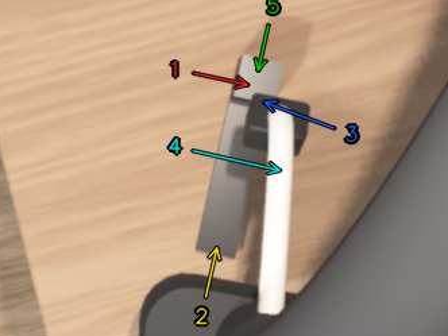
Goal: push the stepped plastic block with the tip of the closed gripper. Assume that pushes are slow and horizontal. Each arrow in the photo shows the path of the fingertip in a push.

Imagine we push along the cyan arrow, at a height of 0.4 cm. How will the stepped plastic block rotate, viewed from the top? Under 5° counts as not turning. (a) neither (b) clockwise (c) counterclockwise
c
